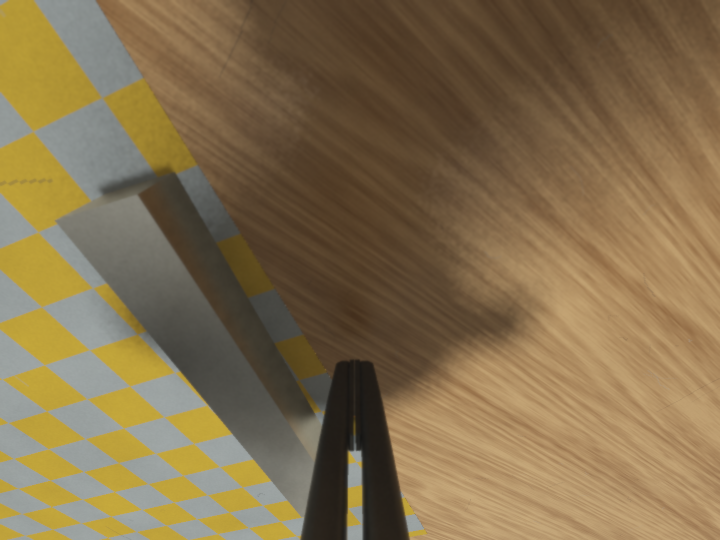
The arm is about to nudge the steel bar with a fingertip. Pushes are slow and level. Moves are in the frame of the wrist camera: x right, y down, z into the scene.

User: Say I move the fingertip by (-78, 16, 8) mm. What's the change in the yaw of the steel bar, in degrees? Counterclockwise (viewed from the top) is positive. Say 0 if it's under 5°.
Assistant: 42
